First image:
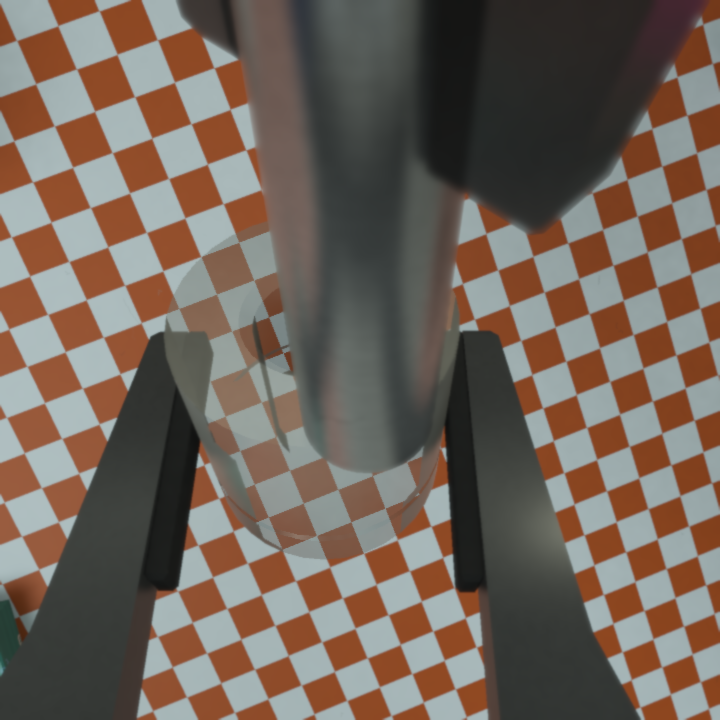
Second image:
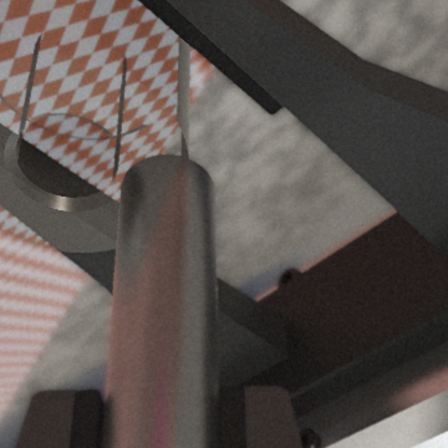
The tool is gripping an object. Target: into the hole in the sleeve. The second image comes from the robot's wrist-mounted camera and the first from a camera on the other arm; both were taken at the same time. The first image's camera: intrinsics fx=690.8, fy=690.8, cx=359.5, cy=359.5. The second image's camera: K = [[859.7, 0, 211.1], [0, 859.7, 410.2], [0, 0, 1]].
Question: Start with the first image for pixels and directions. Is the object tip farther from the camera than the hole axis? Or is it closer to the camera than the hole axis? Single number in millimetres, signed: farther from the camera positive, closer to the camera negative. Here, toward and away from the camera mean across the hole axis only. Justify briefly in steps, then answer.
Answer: The first image: tip at (367,413), hole at (312,315)
The second image: tip at (168,192), hole at (66,165)
Let g be the gap along the axis, d the offset away from the first image's camera, and s the offset to the right in the first image
s ≈ 3.9 mm
In the first image it looks -7.9 mm out along the axis: 0.63 g + 0.78 d - 0.04 s = -7.9
In the second image it looks 0.9 mm out along the axis: 0.65 g - 0.34 d - 0.68 s = 0.9
Solving: g = 0.2 mm, d = -10.1 mm
Final answer: -10.1

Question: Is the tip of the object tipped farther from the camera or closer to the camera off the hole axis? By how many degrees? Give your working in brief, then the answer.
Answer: If it were straight, the object would be seen about 31° from end-on
It's seen about 31° from end-on
Its back end leans 31 - 31 = 0°
Final answer: 0°

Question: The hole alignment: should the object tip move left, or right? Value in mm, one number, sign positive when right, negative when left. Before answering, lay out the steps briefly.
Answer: Tip at (367,413), hole at (312,315)
Gap along the axis ≈ 0.1 mm
Pushed straight in, it lands at (367,414)
Its miss has a component of 47.8 px right
Scale that way ≈ 12.29 px/mm
Offset = 47.8 / 12.29 = 3.9 mm
Final answer: -3.9
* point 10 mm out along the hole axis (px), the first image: (302,230)
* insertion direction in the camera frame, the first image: [0.02, 0.57, 0.82]
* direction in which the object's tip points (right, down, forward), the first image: [0.02, 0.57, 0.82]
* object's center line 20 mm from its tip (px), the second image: (163,340)
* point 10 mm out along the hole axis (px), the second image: (57,234)
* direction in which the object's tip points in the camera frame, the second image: [-0.01, -0.83, 0.56]
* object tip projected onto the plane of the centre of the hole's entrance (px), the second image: (168,191)

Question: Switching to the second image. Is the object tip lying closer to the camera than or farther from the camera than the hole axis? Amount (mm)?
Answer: 2.0 mm farther

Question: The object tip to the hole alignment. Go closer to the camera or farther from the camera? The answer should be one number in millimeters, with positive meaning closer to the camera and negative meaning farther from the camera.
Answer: +2.0
